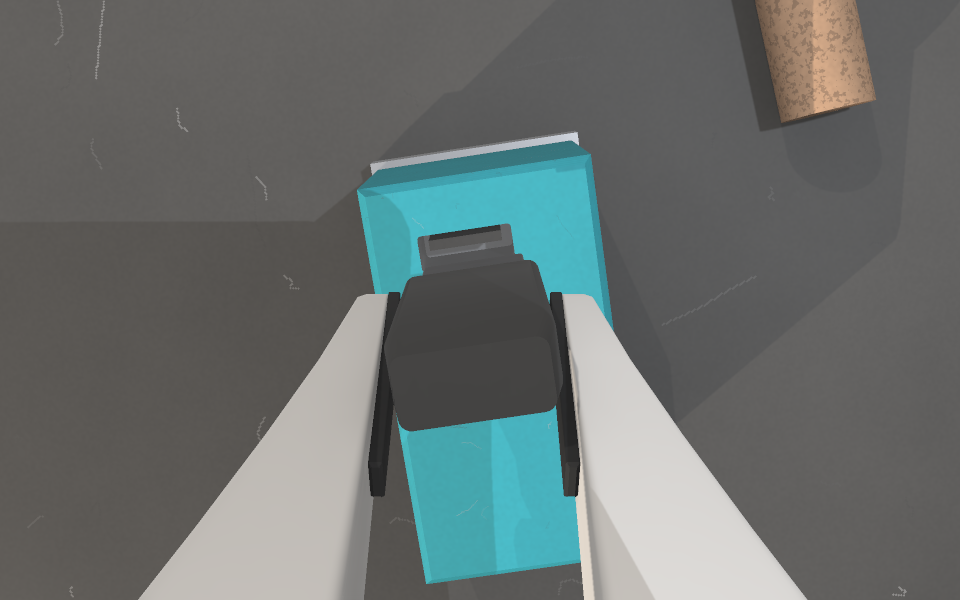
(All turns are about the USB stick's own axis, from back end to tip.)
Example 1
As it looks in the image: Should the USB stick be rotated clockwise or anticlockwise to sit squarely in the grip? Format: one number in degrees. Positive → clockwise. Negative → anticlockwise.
9
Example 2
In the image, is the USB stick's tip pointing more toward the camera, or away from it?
Away
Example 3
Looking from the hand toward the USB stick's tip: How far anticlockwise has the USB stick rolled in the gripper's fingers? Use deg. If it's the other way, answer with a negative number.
9
